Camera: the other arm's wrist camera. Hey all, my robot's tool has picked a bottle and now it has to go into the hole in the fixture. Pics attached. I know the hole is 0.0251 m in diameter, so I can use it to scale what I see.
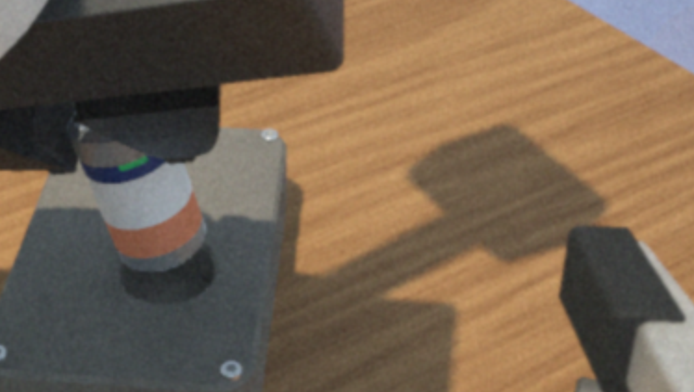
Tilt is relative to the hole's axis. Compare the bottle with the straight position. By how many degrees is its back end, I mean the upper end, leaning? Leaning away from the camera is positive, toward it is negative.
+4°
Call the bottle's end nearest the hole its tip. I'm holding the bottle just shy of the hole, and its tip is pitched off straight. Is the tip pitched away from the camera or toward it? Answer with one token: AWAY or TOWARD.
TOWARD
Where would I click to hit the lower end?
[165, 246]
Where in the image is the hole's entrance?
[166, 267]
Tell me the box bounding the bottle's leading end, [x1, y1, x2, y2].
[129, 222, 201, 271]
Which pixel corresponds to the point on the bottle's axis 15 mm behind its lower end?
[147, 201]
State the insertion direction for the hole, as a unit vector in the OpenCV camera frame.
[0.01, 0.73, 0.68]
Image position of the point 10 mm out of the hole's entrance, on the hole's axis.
[164, 238]
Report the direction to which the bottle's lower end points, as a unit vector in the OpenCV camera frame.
[0.24, 0.73, 0.64]
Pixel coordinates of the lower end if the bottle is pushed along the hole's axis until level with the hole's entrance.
[166, 267]
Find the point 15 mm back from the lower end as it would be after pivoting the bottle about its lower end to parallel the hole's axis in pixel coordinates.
[161, 201]
